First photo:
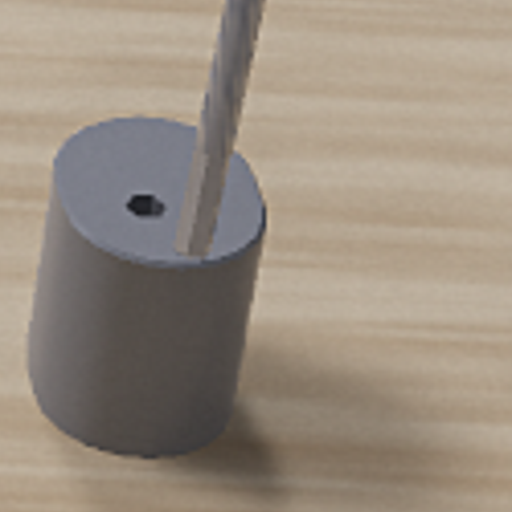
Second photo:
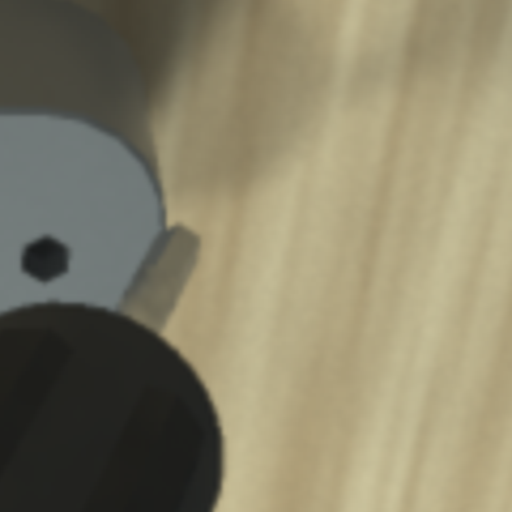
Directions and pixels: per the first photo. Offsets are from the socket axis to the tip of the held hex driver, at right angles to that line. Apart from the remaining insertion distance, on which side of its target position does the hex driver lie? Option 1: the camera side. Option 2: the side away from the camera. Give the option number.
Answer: 1
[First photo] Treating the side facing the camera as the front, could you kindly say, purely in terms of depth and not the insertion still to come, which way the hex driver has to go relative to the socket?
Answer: Toward the back
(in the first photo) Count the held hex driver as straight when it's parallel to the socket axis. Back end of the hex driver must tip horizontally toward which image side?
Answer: Left
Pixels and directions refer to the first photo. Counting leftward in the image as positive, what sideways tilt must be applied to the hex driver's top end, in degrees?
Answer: 2°
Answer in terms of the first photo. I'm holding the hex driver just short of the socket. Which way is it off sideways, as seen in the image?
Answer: Right.
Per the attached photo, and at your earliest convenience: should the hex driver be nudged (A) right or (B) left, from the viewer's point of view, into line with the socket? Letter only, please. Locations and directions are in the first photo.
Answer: B
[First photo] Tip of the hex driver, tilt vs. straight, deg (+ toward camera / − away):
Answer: 16°
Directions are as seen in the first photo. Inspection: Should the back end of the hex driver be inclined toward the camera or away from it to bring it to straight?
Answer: The back end should be inclined 16° toward the camera.
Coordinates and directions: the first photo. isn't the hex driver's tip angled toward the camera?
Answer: yes
